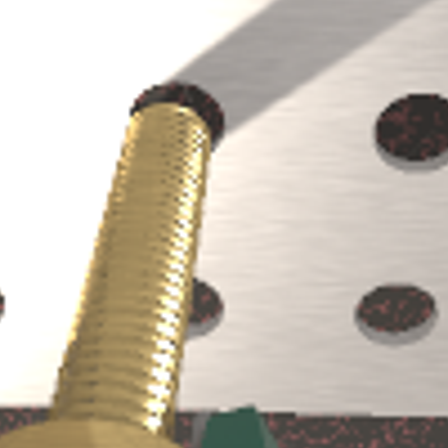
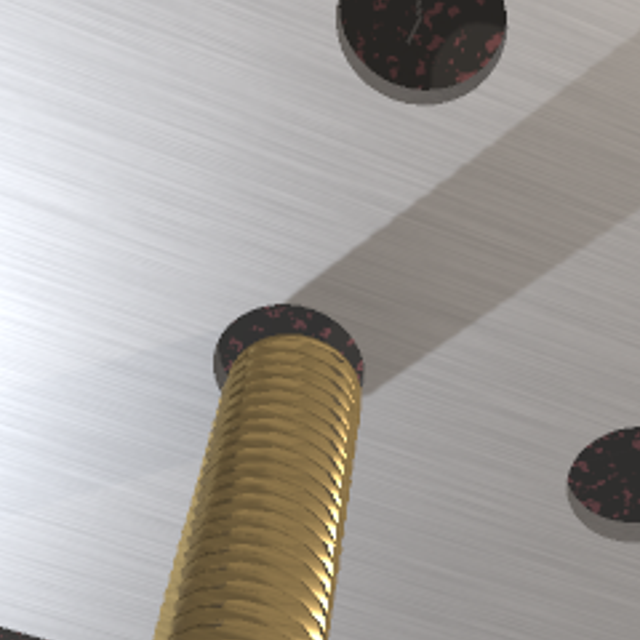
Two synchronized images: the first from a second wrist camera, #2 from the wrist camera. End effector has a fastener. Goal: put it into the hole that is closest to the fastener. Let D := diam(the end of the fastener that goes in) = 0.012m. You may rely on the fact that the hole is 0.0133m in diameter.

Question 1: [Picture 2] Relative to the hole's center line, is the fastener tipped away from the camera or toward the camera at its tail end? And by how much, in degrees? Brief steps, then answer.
If it were straight, the fastener would be seen about 33° from end-on
It's seen about 33° from end-on
Its tail end leans 33 - 33 = 0°
Answer: 0°

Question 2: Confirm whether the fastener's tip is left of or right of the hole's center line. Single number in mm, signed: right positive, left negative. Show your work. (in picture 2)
Tip at (294, 389), hole at (288, 370)
Gap along the axis ≈ 3.4 mm
Pushed straight in, it lands at (298, 369)
Its miss has a component of 9.5 px right
Scale that way ≈ 11.47 px/mm
Offset = 9.5 / 11.47 = 0.8 mm
Answer: +0.8

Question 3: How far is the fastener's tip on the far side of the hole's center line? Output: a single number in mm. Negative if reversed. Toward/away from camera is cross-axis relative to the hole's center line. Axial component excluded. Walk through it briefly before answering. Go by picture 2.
Picture 2: tip at (294, 389), hole at (288, 370)
Picture 1: tip at (168, 138), hole at (177, 123)
Let g be the gap along the axis, d the offset away from picture 2's camera, and s the offset to the right in picture 2
s ≈ 0.8 mm
In picture 2 it looks 1.6 mm out along the axis: 0.53 g + 0.85 d = 1.6
In picture 1 it looks 2.2 mm out along the axis: 0.53 g - 0.81 d + 0.27 s = 2.2
Solving: g = 3.4 mm, d = -0.2 mm
Answer: -0.2
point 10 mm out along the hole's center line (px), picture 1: (169, 163)
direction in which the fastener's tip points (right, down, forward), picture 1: [-0.02, -0.55, 0.83]
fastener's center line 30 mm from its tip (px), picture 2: (247, 613)
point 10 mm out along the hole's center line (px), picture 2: (275, 432)
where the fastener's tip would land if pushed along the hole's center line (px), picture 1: (171, 125)

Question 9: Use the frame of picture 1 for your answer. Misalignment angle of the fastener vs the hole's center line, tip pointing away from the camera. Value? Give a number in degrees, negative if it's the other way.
0
